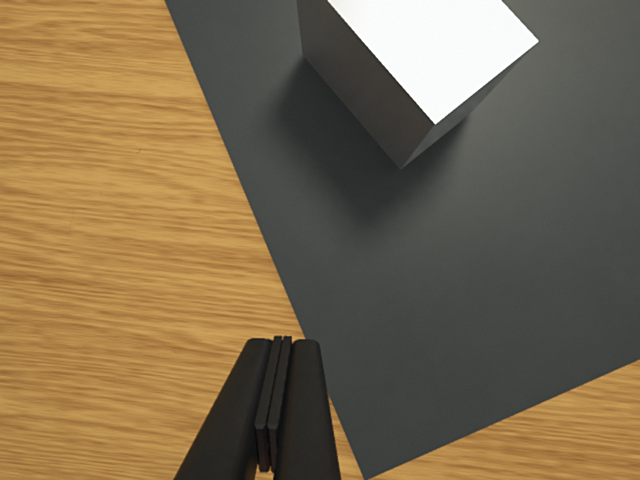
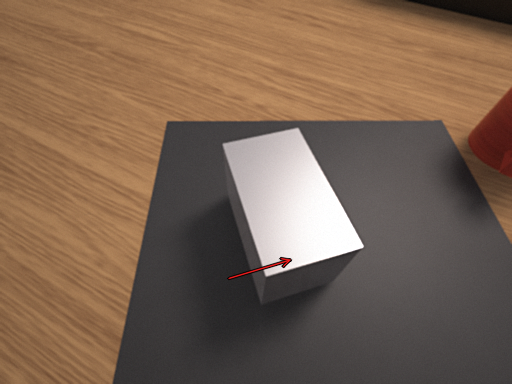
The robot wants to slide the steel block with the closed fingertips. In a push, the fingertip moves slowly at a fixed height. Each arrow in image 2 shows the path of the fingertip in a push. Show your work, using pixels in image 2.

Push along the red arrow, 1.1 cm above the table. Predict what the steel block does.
Center of mass: [279, 215]
Path: [228, 278] to [289, 260]
Looking along the push, its line passes 2.7 cm right of the center of mass.
Pushing on the right turns it counterclockwise.
Answer: It slides, and turns counterclockwise by about 30° (seen from above).
